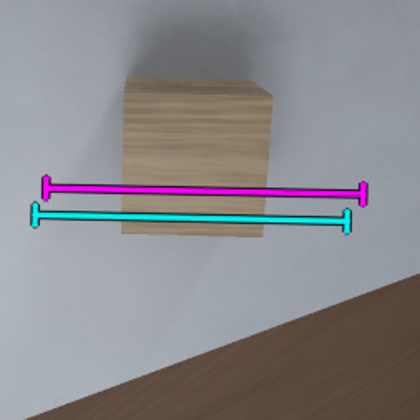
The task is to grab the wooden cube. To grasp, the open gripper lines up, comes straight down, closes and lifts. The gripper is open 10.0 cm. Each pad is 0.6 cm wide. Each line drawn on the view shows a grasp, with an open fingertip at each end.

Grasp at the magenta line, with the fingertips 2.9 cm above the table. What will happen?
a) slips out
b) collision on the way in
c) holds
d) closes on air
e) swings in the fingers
c
